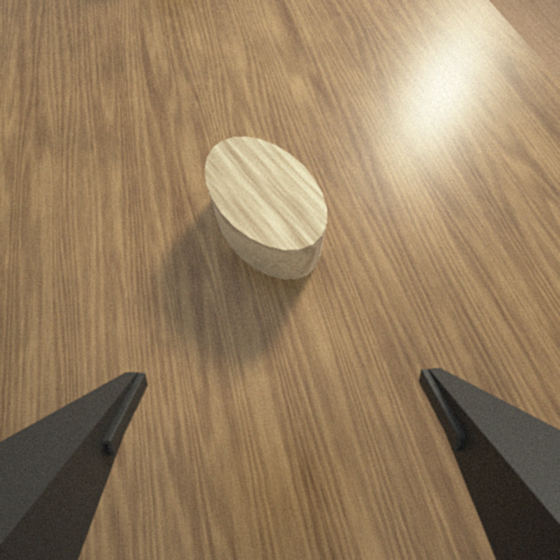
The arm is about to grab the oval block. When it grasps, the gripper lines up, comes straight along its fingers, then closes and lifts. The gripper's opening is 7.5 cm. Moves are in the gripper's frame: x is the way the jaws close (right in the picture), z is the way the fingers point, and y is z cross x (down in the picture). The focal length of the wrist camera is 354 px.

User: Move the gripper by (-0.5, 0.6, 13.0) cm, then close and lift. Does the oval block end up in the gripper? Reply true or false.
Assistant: false

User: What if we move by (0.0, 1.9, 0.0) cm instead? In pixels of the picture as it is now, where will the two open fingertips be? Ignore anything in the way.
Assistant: (158, 426) and (409, 423)

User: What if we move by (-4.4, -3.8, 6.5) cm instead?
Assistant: (74, 194) and (263, 192)
